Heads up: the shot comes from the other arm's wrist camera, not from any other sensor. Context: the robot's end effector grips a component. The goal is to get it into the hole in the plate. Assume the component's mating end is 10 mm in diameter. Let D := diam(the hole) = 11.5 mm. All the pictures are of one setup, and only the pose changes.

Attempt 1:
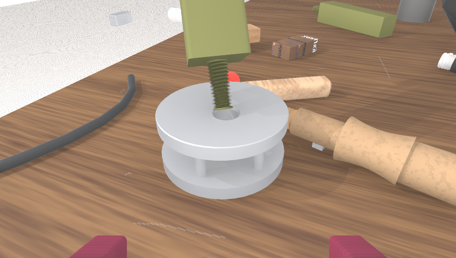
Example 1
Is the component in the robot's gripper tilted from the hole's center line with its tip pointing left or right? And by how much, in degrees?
6 degrees right
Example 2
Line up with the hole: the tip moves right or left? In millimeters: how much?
1.5 mm right
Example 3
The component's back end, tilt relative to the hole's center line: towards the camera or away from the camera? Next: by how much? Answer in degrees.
28 degrees away
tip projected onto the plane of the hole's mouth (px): x=223, y=113

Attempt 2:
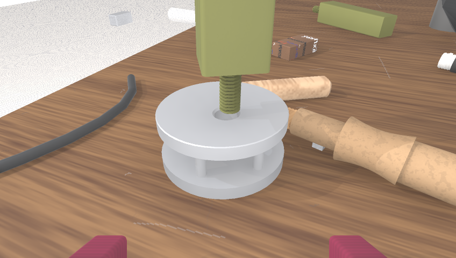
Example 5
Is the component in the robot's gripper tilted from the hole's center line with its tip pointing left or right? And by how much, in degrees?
1 degree left
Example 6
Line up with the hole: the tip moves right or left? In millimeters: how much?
1.6 mm left
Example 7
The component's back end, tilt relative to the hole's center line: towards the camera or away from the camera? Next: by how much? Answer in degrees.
1 degree towards
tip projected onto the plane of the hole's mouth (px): x=229, y=114

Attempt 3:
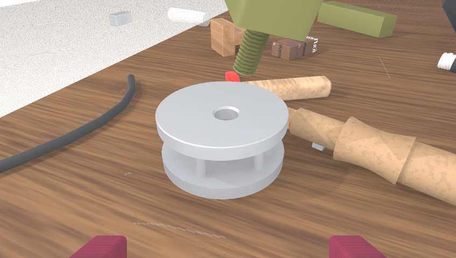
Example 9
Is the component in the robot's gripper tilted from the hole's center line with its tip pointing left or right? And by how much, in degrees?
17 degrees left
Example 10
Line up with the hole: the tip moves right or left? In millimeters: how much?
7.7 mm left
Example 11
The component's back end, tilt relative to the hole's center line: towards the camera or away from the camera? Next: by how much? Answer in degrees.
8 degrees towards
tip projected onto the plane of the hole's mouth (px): x=242, y=115

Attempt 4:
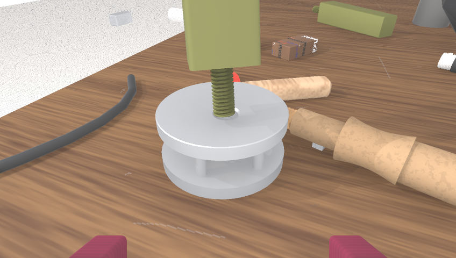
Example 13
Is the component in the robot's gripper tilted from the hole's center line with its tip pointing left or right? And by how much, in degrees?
2 degrees right
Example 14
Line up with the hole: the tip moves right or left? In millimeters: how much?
1.0 mm right
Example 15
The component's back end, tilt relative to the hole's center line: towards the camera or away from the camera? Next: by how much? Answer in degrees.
10 degrees away
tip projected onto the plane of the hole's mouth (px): x=224, y=122

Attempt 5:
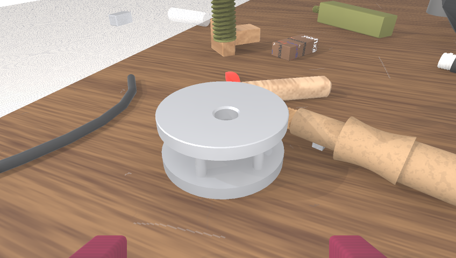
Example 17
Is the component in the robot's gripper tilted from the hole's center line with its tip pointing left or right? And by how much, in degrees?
2 degrees right
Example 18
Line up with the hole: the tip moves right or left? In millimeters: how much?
0.2 mm right
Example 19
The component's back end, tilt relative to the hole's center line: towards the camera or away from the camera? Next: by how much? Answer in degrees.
1 degree away
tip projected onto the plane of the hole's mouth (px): x=225, y=110

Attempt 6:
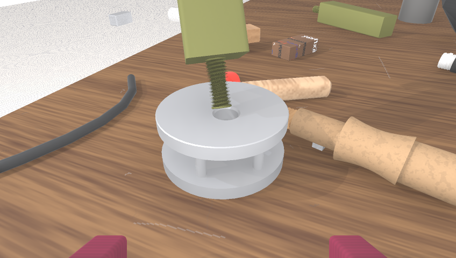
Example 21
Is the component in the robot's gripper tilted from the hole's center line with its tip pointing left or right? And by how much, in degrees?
7 degrees right
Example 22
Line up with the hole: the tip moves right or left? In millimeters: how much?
2.2 mm right
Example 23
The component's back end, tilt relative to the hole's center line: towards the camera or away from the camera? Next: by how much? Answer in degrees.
25 degrees away
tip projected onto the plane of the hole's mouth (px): x=221, y=113

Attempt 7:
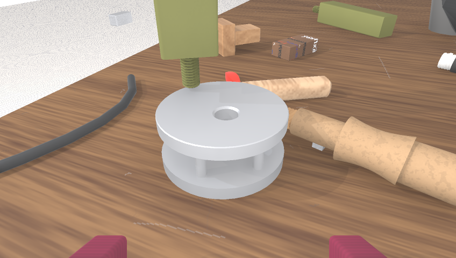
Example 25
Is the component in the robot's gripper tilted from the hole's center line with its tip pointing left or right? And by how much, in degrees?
1 degree left
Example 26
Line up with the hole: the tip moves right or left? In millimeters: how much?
17.1 mm right
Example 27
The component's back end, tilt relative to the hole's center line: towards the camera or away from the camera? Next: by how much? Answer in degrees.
9 degrees towards
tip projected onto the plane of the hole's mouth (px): x=191, y=88
